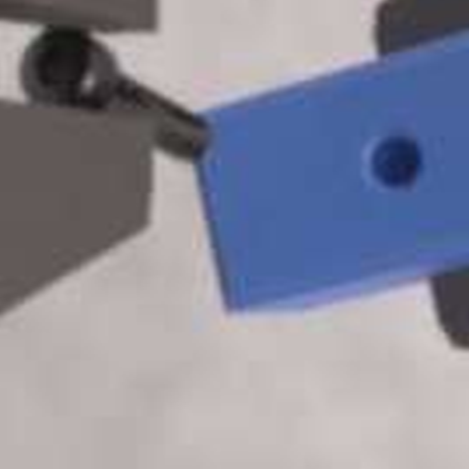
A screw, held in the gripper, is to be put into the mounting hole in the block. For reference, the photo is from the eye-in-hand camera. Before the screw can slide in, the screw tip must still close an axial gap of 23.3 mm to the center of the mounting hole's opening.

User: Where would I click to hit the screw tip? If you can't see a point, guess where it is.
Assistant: (190, 140)
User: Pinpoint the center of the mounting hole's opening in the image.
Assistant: (392, 162)
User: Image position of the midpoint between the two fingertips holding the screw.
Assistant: (130, 78)
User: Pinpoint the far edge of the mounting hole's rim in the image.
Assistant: (367, 158)
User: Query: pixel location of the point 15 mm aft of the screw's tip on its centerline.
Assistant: (75, 76)
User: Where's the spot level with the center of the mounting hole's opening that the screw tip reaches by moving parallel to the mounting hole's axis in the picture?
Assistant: (334, 160)
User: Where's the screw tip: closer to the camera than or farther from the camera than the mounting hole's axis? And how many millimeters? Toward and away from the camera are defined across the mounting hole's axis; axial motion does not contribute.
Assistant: Farther, 4.1 mm
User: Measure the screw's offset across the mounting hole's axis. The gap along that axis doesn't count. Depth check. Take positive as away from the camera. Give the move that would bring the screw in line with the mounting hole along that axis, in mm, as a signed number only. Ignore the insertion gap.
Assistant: -4.1
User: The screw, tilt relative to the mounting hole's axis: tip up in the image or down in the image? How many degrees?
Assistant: Down, 9 degrees
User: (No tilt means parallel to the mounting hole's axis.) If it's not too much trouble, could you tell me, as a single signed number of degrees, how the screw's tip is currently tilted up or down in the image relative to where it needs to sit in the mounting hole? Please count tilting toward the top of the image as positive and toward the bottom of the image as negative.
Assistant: -9°
